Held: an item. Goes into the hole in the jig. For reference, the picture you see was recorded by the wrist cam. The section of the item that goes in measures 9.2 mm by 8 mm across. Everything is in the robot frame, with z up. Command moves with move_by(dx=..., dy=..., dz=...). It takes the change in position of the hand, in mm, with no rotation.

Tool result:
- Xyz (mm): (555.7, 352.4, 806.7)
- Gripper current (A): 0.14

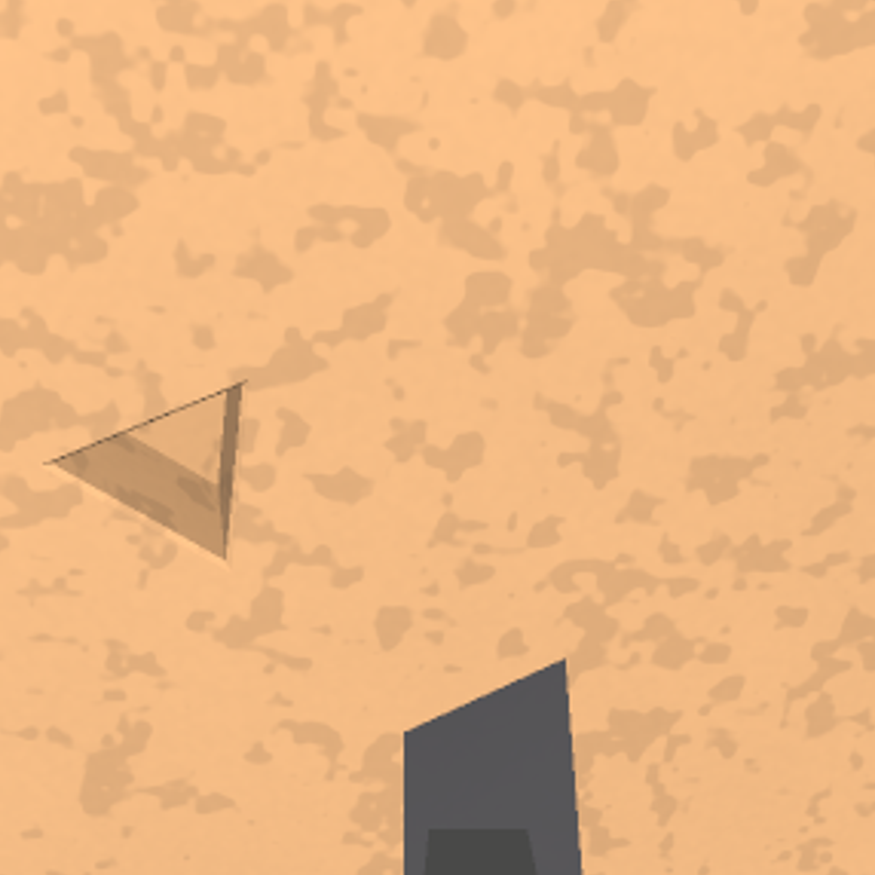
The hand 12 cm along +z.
move_by(dx=0.0, dy=0.0, dz=120.0)
